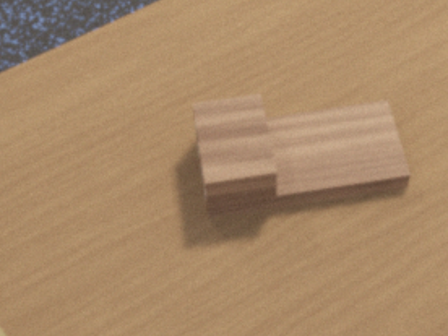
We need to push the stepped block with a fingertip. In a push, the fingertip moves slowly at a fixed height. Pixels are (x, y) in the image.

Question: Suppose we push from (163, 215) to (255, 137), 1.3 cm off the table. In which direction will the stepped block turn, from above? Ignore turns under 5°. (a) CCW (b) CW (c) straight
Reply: b
